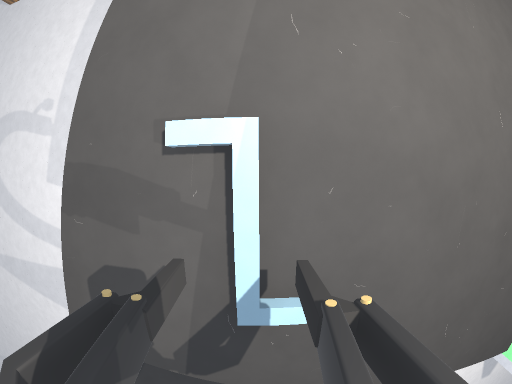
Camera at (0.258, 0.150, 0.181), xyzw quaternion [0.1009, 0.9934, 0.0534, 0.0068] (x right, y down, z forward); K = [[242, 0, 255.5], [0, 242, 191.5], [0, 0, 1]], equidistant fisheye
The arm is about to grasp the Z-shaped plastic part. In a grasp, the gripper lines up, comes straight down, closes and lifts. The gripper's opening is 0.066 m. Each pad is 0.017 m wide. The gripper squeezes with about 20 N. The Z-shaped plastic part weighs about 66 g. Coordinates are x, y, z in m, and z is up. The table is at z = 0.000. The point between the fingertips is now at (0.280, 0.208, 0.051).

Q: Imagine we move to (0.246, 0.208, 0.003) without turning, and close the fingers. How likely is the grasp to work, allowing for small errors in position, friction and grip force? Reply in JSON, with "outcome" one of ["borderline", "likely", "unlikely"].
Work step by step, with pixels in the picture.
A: Open fingertips: (243, 238) and (327, 237)
Their height above the table: 0.003 m
Way in: a finger hits the Z-shaped plastic part at (242, 254).
Answer: {"outcome": "unlikely"}

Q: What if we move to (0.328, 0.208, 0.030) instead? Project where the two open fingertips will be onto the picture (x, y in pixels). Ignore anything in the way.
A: (135, 266) and (222, 272)

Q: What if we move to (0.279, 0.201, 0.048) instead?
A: (184, 257) and (293, 258)
